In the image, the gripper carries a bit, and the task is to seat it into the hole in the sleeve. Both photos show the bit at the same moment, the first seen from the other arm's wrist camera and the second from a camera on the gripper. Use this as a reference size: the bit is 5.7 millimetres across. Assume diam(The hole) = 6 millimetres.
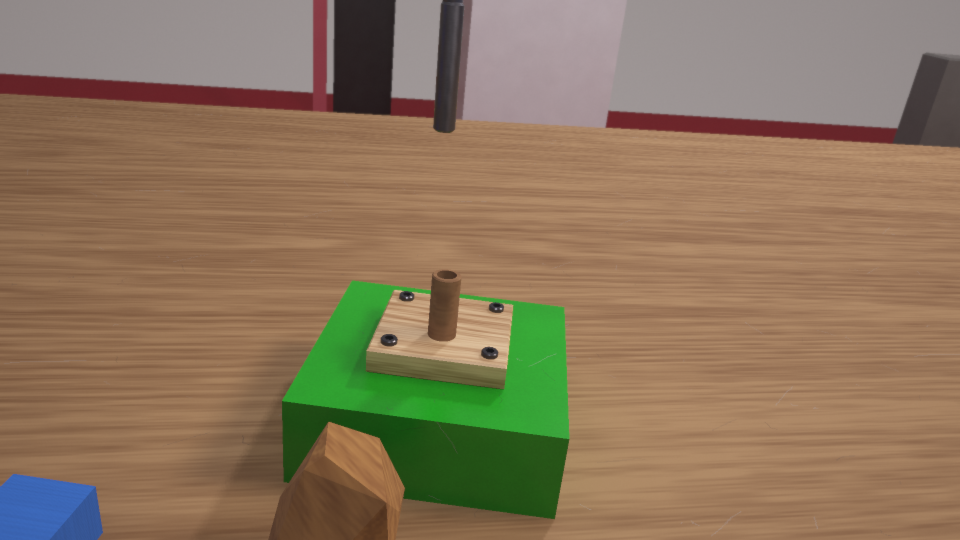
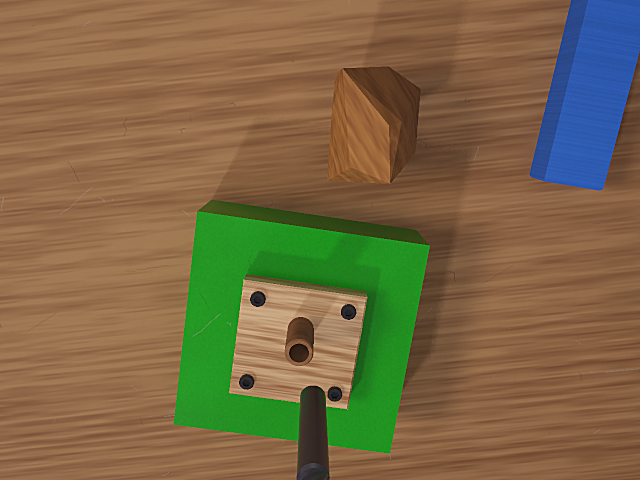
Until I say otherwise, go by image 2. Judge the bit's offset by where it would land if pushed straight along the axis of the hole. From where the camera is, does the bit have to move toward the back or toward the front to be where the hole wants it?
back
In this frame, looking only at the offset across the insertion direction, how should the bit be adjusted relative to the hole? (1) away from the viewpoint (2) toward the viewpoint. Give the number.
1
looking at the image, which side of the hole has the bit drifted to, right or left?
right
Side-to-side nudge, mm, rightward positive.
-4 mm
